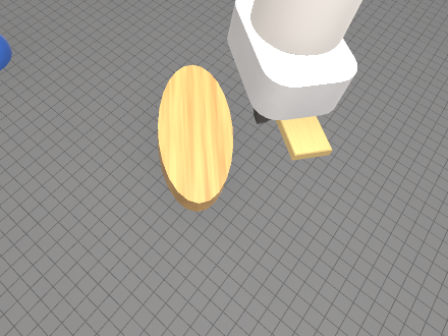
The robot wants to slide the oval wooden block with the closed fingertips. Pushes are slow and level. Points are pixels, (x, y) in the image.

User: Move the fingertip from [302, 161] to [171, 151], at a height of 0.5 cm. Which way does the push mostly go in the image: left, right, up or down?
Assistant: left

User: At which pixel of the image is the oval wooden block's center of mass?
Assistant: [194, 131]

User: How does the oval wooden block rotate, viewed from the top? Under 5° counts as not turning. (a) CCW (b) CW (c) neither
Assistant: b
